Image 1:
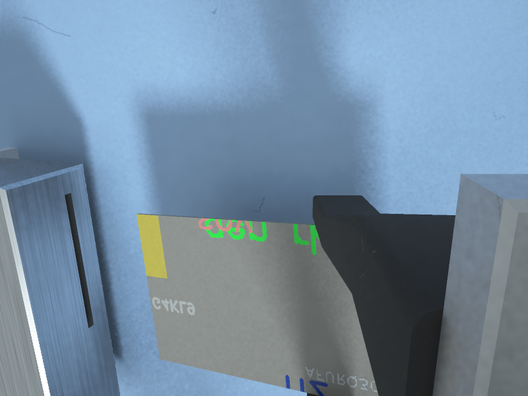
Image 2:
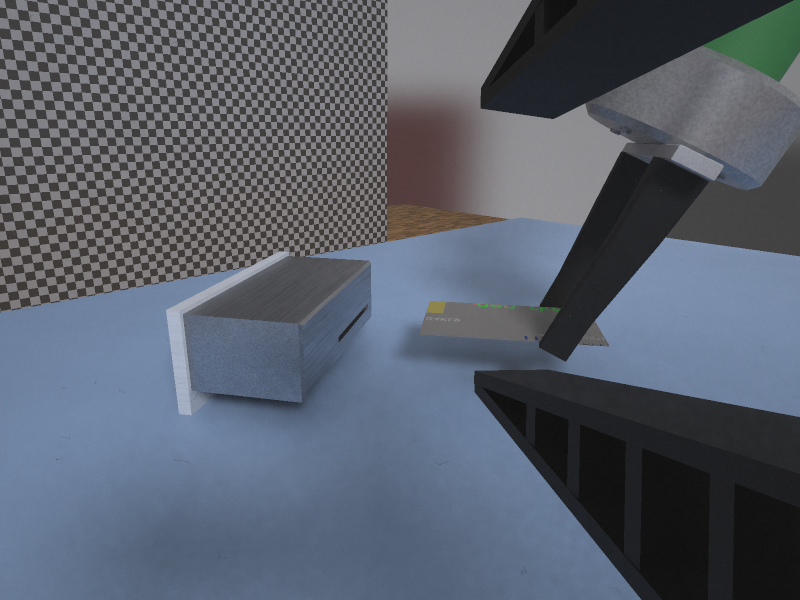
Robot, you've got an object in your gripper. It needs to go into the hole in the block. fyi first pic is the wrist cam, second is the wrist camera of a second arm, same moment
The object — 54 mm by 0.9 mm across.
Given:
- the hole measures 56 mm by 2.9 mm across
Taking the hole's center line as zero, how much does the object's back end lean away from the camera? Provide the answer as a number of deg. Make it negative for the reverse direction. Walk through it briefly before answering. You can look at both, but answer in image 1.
Tip at [149, 289]
50 mm back along its center line: [283, 309]
If it were straight, that would be at [284, 317]
The difference has a component of 1.7 px closer to the camera
At about 1.17 px/mm, that's 1.7 / 1.17 = 1.5 mm
Its back end leans asin(1.5 / 50) = 2° that way, so its tip points farther from the camera
Answer: -2
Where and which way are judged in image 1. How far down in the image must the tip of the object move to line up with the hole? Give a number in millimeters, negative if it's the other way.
-4.2
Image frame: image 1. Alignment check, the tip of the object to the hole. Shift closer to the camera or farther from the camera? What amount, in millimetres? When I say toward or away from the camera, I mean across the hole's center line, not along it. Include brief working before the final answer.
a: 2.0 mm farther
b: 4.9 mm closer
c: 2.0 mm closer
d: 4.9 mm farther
Image 1: tip at [149, 289], hole at [80, 263]
Image 2: tip at [425, 316], hole at [354, 321]
Let g be the gap along the axis, d the offset away from image 1's camera, and s the offset downward in image 1
s ≈ 4.2 mm
In image 1 it looks 23.7 mm out along the axis: 0.71 g + 0.71 d - 0.01 s = 23.7
In image 2 it looks 36.0 mm out along the axis: 0.96 g - 0.06 d - 0.26 s = 36.0
Solving: g = 38.3 mm, d = -4.9 mm
Answer: d
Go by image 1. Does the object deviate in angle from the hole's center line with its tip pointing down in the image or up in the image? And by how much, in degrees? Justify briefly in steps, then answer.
Tip at [149, 289]
50 mm back along its center line: [283, 309]
If it were straight, that would be at [284, 317]
The difference has a component of 8.0 px up in the image
At about 3.48 px/mm, that's 8.0 / 3.48 = 2.3 mm
Its back end leans asin(2.3 / 50) = 3° that way, so its tip points down in the image
Answer: down, 3 degrees
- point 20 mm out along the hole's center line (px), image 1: [120, 271]
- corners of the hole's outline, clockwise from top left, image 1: [64, 194], [70, 192], [93, 324], [88, 328]
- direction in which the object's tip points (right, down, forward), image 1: [-0.90, -0.03, 0.43]
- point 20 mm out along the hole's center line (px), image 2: [390, 324]
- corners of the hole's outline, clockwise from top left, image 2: [367, 303], [367, 307], [338, 342], [338, 337]
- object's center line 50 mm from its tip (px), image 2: [523, 321]
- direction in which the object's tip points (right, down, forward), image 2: [-0.99, -0.05, 0.14]
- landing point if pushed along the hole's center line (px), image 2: [353, 310]
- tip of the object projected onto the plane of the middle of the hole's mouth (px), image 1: [67, 272]
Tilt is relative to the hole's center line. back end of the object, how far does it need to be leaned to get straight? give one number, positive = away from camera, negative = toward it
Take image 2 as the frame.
-3°
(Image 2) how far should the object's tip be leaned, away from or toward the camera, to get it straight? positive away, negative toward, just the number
+3°
